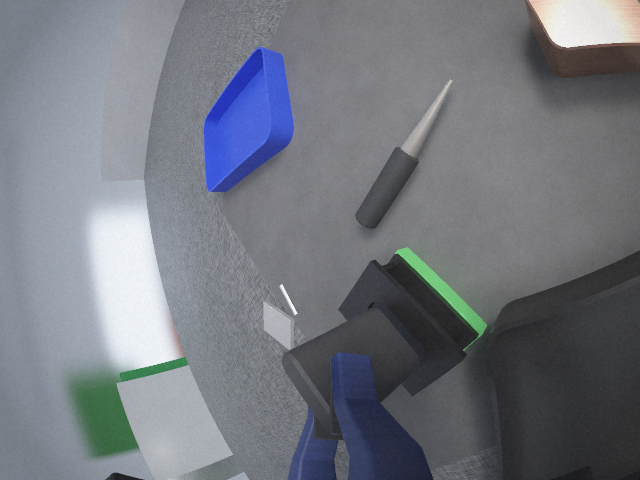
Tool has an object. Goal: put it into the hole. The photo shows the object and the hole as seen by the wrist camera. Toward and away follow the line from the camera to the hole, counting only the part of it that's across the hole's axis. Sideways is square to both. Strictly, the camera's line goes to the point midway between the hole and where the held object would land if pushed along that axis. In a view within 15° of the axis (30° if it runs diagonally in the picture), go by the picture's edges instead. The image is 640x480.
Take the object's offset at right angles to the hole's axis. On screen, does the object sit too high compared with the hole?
No

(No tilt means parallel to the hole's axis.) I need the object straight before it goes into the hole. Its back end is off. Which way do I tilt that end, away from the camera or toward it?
Toward the camera.

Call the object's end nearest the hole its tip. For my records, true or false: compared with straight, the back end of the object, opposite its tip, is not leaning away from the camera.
False

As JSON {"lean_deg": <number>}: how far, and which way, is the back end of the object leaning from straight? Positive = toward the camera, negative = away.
{"lean_deg": -4}

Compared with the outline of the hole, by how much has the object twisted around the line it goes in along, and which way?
Clockwise, 4°.

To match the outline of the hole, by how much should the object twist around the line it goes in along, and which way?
Anticlockwise, 4°.
